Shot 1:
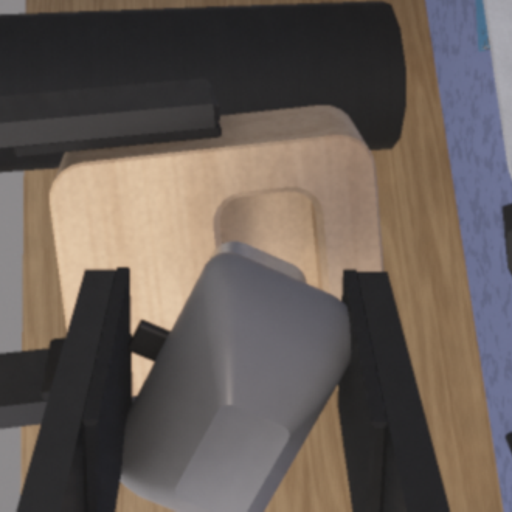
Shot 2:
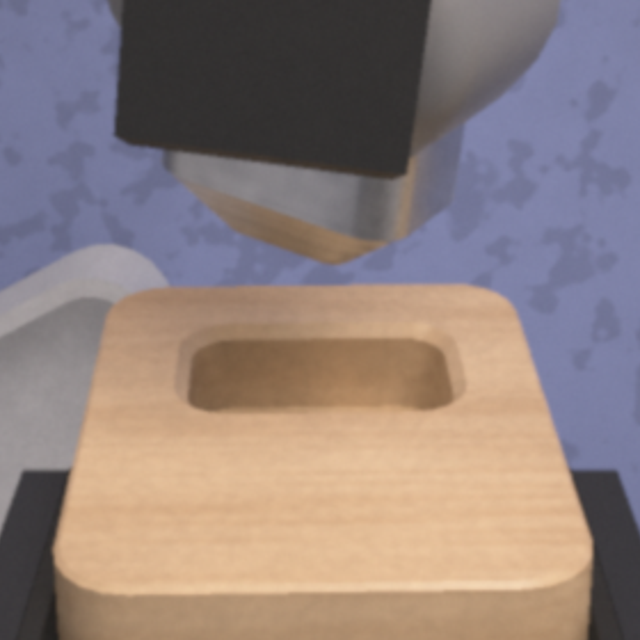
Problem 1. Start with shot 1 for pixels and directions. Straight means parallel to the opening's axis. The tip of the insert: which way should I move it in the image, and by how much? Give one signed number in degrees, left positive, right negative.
4°
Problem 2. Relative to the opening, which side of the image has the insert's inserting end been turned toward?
Right
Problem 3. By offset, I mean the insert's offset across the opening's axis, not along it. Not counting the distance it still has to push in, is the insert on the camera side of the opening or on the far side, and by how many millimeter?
On the camera side, 1.6 mm.
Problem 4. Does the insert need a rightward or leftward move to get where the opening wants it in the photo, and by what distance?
Rightward, 5.2 mm
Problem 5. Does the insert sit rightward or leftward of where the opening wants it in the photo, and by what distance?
Leftward, 5.2 mm
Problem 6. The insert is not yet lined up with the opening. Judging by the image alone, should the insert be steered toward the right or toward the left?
Toward the right
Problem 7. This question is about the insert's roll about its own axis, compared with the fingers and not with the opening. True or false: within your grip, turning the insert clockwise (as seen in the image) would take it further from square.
True
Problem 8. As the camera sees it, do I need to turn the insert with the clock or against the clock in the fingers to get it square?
against
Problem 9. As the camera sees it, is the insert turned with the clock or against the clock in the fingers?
with
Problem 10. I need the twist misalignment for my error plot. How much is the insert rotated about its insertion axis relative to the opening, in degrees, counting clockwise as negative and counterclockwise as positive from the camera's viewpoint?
-31°
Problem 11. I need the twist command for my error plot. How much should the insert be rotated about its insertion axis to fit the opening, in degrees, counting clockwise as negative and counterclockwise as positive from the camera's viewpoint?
31°
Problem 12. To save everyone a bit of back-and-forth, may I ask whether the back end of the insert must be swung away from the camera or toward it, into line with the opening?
Toward
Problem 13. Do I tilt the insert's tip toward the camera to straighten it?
No.
